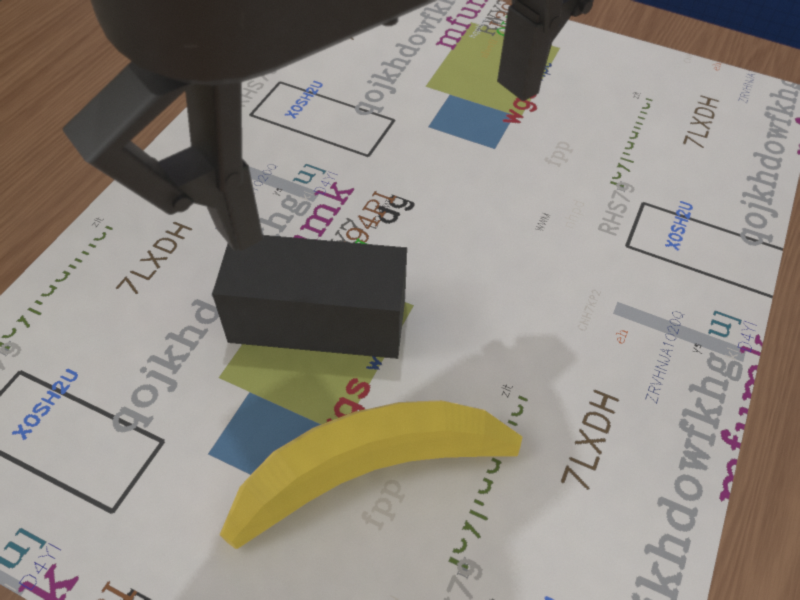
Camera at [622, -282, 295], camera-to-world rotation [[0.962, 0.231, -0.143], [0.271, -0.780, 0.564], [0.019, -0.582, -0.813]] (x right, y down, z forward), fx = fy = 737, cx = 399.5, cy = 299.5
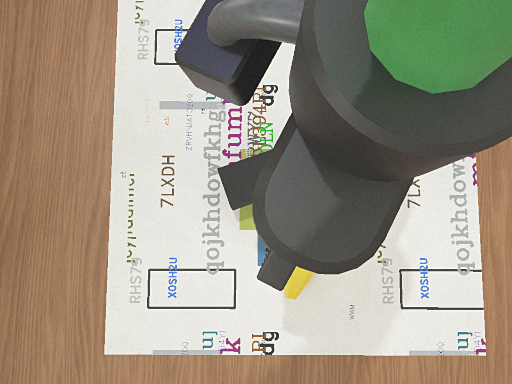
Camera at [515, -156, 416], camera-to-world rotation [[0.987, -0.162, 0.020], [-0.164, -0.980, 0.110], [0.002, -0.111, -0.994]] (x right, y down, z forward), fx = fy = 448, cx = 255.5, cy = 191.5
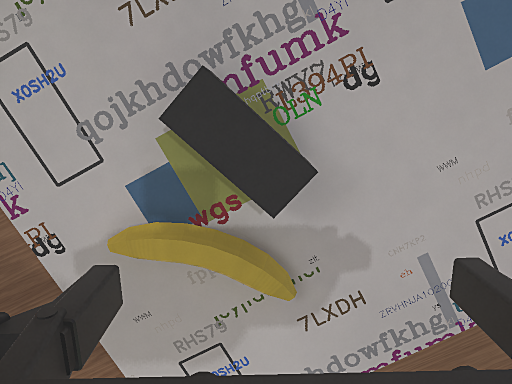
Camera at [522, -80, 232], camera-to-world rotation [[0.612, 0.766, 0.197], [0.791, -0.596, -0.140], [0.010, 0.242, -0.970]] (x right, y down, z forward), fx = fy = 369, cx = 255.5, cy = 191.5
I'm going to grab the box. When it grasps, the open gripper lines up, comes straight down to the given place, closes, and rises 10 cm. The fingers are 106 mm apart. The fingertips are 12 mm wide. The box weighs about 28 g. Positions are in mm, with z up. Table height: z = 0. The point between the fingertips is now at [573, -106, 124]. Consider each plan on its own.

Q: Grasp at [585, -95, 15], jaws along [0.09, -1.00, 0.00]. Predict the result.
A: A finger hits the banana on the way in.

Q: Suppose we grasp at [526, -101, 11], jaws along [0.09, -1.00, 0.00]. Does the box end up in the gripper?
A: Yes

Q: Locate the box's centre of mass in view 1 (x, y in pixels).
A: [315, 296]

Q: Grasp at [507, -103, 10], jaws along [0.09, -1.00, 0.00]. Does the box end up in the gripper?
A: Yes

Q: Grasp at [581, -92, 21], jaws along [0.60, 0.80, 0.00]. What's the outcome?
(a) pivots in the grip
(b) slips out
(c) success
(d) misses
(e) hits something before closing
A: b

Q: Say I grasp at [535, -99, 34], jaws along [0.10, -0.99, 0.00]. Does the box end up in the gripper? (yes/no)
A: yes

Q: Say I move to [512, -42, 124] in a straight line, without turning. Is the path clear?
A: Yes

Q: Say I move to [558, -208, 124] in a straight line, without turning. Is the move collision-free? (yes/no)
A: yes

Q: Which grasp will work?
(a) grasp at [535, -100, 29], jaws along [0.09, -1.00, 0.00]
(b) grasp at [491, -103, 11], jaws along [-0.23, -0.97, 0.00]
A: (a)

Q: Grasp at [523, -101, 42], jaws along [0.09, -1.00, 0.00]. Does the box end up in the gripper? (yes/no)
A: no

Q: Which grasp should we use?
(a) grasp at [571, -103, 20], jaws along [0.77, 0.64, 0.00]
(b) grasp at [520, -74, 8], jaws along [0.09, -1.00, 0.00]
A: (b)

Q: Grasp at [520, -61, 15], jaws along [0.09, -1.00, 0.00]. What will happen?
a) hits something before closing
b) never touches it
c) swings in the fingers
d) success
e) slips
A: a

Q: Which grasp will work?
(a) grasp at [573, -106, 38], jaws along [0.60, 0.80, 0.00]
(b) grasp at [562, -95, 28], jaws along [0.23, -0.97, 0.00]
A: (b)
